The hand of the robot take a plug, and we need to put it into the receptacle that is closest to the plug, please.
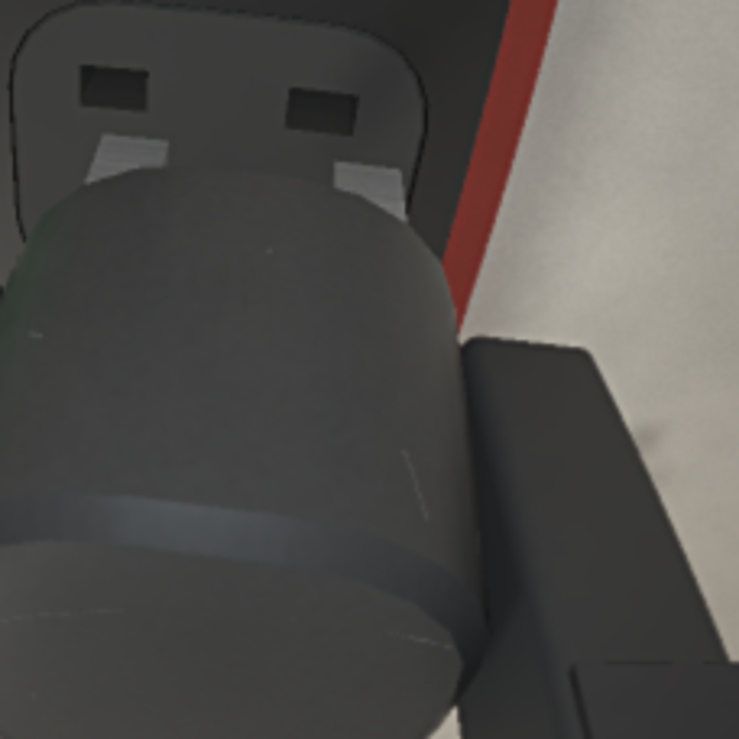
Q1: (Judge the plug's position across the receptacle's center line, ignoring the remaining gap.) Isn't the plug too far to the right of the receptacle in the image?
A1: Yes
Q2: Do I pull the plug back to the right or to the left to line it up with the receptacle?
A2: left
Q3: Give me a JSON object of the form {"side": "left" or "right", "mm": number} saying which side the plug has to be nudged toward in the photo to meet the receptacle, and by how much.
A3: {"side": "left", "mm": 4.3}
